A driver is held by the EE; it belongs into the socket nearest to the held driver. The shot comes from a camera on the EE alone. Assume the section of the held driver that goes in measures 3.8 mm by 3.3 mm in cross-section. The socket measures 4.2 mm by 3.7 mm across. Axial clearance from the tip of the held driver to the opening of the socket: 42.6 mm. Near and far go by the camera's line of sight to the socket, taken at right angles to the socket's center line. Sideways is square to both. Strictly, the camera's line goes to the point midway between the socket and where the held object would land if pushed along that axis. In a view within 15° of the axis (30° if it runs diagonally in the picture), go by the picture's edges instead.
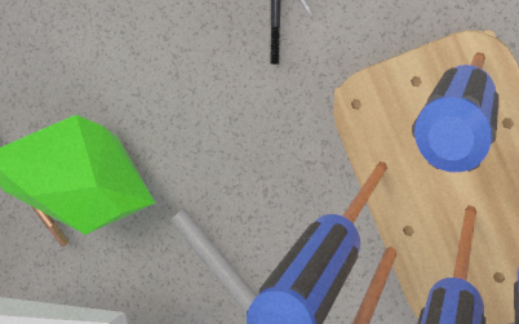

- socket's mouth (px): (408, 230)
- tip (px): (391, 252)
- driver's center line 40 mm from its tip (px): (366, 311)
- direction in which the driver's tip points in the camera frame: [0.30, -0.01, 0.96]
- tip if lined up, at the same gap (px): (389, 278)
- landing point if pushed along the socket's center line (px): (409, 208)

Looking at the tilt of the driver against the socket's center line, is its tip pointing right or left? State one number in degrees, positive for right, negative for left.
0

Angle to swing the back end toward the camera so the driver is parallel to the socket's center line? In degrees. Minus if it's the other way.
0

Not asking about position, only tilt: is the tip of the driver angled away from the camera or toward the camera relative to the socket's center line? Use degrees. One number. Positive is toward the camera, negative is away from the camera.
0

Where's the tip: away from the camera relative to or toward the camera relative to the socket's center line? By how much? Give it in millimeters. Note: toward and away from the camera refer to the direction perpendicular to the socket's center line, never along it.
toward, 7.9 mm

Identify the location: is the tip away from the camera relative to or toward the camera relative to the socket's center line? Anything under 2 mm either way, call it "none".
toward
